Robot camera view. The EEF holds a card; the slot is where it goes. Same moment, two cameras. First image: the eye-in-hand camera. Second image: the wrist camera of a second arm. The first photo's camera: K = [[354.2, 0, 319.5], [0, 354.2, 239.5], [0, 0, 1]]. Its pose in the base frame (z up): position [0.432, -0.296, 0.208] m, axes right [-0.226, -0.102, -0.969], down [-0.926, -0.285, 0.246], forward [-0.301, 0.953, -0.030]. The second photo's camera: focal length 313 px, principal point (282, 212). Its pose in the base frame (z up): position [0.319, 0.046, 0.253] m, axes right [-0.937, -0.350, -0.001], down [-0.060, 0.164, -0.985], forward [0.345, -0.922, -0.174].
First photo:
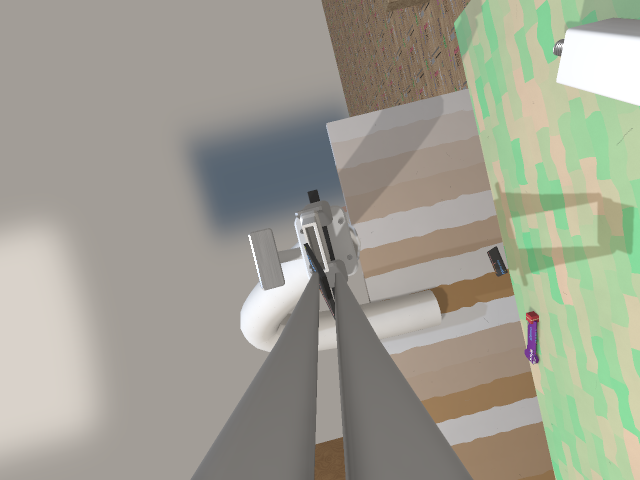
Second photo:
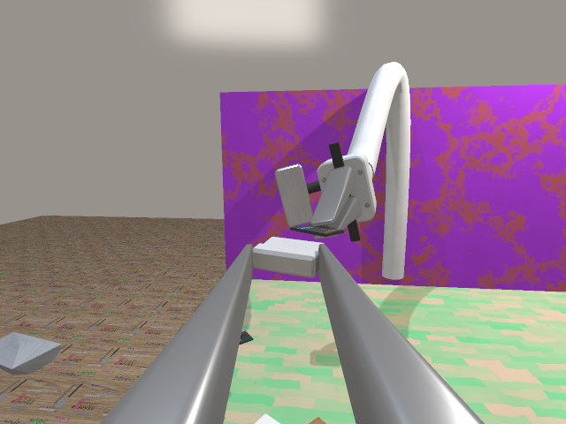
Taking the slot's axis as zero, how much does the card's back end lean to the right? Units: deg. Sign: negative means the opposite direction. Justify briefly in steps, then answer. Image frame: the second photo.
Leading end at (307, 231)
30 mm back along its center line: (326, 228)
If it were straight, that would be at (319, 218)
The difference has a component of 7.9 px to the right
At about 1.44 px/mm, that's 7.9 / 1.44 = 5.5 mm
Its back end leans asin(5.5 / 30) = 11° that way, so its leading end points to the left
Answer: 11
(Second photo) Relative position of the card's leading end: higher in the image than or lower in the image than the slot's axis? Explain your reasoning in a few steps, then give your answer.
Leading end at (307, 231), slot at (296, 246)
Gap along the axis ≈ 19.8 mm
Pushed straight in, it lands at (297, 242)
Its miss has a component of 3.7 px toward the top of the picture
Scale that way ≈ 1.72 px/mm
Offset = 3.7 / 1.72 = 2.2 mm
Answer: Higher
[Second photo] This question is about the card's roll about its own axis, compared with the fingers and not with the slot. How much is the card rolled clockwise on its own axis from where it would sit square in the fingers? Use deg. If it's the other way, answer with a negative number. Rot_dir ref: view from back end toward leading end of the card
-15
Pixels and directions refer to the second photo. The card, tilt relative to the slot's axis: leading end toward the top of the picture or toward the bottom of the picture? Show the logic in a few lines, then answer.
Leading end at (307, 231)
30 mm back along its center line: (326, 228)
If it were straight, that would be at (319, 218)
The difference has a component of 8.8 px toward the bottom of the picture
At about 1.4 px/mm, that's 8.8 / 1.4 = 6.3 mm
Its back end leans asin(6.3 / 30) = 12° that way, so its leading end points toward the top of the picture
Answer: Up
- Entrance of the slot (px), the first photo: (315, 249)
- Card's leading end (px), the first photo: (311, 263)
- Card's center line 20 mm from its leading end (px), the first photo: (323, 284)
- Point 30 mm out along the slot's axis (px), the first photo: (316, 269)
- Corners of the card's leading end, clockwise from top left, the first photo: (303, 244), (307, 242), (319, 281), (316, 283)
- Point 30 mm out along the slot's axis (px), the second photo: (311, 230)
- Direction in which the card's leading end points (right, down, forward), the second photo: [-0.51, 0.02, -0.86]
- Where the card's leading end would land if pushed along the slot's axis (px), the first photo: (312, 250)
